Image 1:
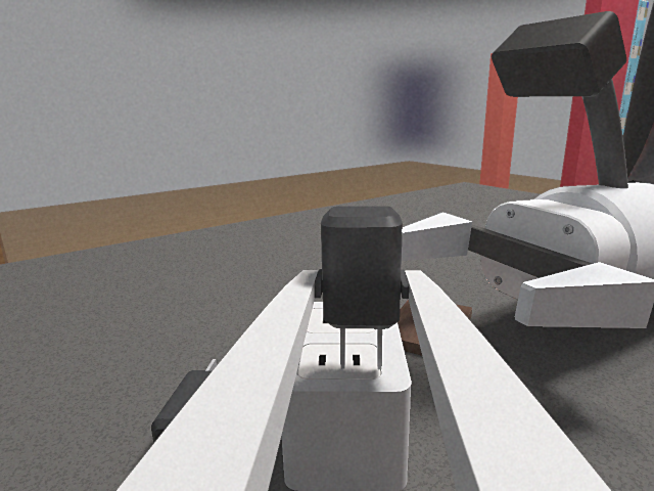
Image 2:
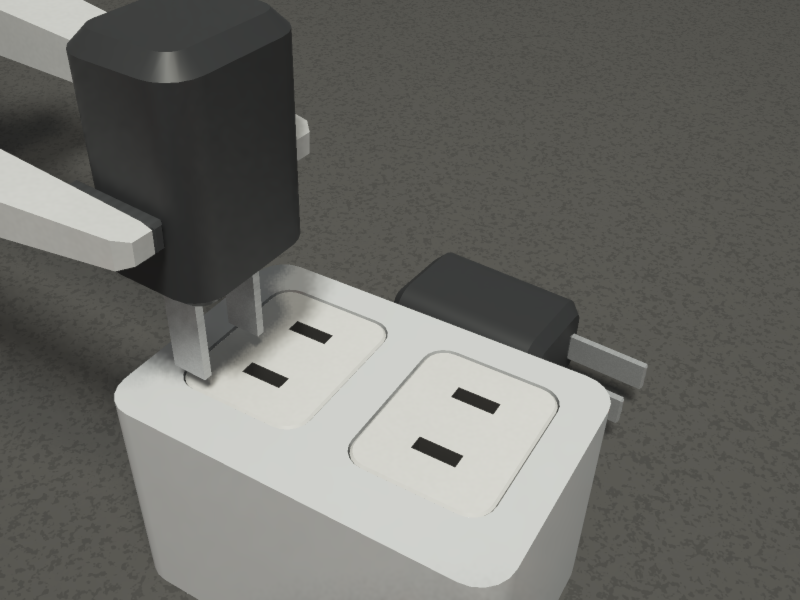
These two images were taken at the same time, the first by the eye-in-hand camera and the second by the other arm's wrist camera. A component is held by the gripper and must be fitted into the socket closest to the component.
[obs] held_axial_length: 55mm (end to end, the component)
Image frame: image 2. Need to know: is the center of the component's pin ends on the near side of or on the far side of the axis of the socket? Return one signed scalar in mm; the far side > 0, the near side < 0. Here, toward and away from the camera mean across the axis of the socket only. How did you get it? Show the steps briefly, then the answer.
Image 2: lower end at (220, 349), socket at (288, 353)
Image 1: lower end at (361, 364), socket at (339, 360)
Let g be the gap along the axis, d the offset away from image 2's camera, and s the offset to the right in image 2
s ≈ -10.9 mm
In image 2 it looks 1.5 mm out along the axis: 0.76 g + 0.65 d + 0.03 s = 1.5
In image 1 it looks -1.7 mm out along the axis: 0.84 g - 0.35 d + 0.41 s = -1.7
Solving: g = 3.0 mm, d = -0.7 mm
Final answer: -0.7

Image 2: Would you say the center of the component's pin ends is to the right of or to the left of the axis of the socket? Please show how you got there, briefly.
Lower end at (220, 349), socket at (288, 353)
Gap along the axis ≈ 3.0 mm
Pushed straight in, it lands at (222, 363)
Its miss has a component of 66.9 px left
Scale that way ≈ 6.12 px/mm
Offset = 66.9 / 6.12 = 10.9 mm
Final answer: Left

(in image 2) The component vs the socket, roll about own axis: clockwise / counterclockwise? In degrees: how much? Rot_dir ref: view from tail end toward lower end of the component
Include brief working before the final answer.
Across its lower end, its midline runs from (190, 374) to (249, 326)
Matched to the socket, that would run from (191, 374) to (248, 326)
So it's rolled about 2° clockwise
Final answer: Clockwise, 2 deg

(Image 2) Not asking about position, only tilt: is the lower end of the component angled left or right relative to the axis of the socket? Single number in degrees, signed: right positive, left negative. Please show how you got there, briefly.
Lower end at (220, 349)
50 mm back along its center line: (184, 55)
If it were straight, that would be at (180, 54)
The difference has a component of 4.6 px right
At about 8.0 px/mm, that's 4.6 / 8.0 = 0.6 mm
Its tail end leans asin(0.6 / 50) = 1° that way, so its lower end points left
Final answer: -1

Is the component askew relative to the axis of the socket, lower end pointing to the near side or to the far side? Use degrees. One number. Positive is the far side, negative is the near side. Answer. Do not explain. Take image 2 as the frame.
1

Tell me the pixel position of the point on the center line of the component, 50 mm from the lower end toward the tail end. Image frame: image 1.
(361, 227)

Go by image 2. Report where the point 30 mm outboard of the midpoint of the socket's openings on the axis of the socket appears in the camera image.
(277, 198)

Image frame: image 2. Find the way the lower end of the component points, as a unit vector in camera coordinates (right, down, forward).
[-0.03, 0.79, 0.62]

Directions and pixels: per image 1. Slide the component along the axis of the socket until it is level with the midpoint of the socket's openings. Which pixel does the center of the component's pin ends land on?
(361, 372)

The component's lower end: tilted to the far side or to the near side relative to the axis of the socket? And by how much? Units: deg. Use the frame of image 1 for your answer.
Near side, 1 deg

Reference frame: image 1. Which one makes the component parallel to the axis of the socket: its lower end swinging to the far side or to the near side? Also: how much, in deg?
Far side, 1 deg
